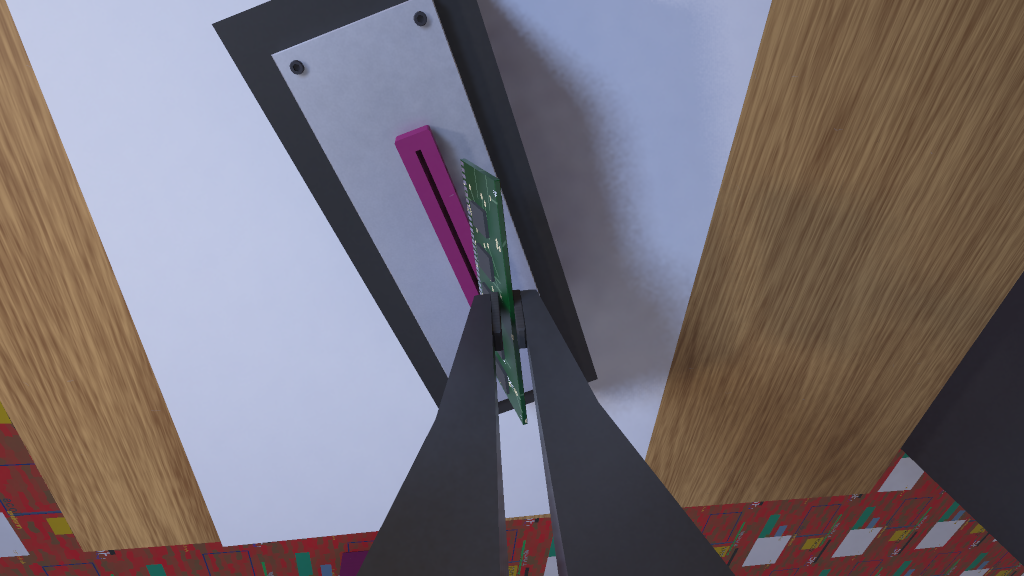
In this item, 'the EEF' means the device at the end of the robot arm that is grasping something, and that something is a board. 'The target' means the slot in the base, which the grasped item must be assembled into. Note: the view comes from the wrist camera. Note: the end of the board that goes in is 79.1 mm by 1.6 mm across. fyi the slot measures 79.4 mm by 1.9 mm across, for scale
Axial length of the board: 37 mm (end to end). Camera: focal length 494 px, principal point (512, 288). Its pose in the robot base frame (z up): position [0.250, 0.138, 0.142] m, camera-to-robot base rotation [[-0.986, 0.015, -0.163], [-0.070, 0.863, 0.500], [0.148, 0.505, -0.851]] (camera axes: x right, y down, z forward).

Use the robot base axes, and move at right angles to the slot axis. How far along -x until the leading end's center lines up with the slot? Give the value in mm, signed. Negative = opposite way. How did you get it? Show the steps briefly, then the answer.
Move right ≈ -4.7 mm, along [-0.98, -0.17, 0.00]
Move to the far side ≈ -2.7 mm, along [-0.17, 0.98, 0.00]
x: -4.7 × -0.98 + -2.7 × -0.17 = 5.1 mm
So: -5.1

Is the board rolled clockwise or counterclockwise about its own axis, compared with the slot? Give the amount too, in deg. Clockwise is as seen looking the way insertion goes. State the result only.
clockwise, 14°

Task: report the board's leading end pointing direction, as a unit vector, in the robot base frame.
[0.17, 0.13, -0.98]

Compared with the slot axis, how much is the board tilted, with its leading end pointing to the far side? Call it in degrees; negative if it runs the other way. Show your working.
Leading end at (478, 272)
30 mm back along its center line: (505, 306)
If it were straight, that would be at (488, 319)
The difference has a component of 8.4 px to the near side
At about 2.77 px/mm, that's 8.4 / 2.77 = 3.0 mm
Its rear end leans asin(3.0 / 30) = 6° that way, so its leading end points to the far side
So: 6

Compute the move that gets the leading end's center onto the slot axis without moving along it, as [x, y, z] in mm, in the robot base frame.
[5.1, -1.8, 0.0]

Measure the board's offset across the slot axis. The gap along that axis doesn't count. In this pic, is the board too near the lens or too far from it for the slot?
Too far

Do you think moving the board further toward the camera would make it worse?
No

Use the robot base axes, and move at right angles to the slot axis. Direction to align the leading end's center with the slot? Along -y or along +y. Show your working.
Move right ≈ -4.7 mm, along [-0.98, -0.17, 0.00]
Move to the far side ≈ -2.7 mm, along [-0.17, 0.98, 0.00]
y: -4.7 × -0.17 + -2.7 × 0.98 = -1.8 mm
So: -y

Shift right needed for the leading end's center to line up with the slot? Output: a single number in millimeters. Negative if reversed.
-4.7

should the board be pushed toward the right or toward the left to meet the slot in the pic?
toward the left

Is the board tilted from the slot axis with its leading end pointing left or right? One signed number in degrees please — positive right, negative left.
-11

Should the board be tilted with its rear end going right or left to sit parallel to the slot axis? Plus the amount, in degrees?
left, 11°

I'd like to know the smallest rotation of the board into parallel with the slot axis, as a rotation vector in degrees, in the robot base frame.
[-8, 10, 0]
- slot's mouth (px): (461, 250)
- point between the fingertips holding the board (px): (506, 299)
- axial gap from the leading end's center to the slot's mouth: 13.6 mm
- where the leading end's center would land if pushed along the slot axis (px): (475, 254)
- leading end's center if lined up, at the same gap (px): (464, 267)
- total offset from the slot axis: 5.4 mm
